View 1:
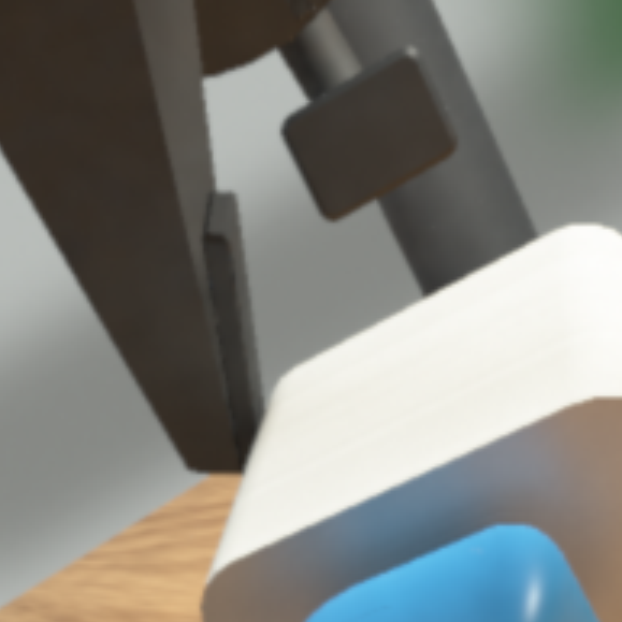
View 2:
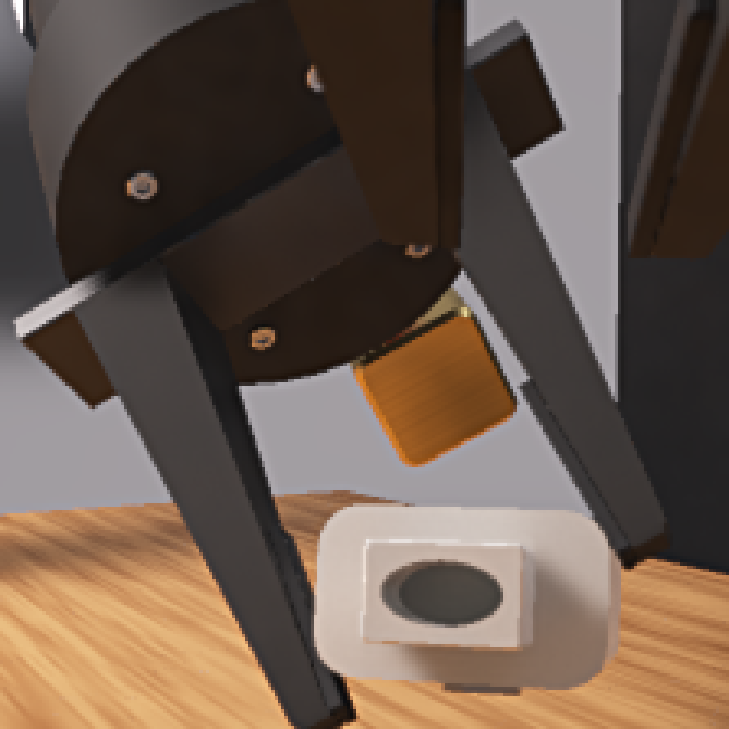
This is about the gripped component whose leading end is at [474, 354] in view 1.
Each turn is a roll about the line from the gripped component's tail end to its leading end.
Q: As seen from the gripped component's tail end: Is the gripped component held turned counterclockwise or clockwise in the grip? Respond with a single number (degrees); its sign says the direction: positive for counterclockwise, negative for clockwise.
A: +31
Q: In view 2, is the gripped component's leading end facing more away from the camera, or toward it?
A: Toward
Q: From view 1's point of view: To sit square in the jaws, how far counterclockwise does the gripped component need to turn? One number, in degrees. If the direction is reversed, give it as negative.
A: -31
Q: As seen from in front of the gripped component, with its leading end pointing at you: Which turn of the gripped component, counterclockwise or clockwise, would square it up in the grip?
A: Counterclockwise
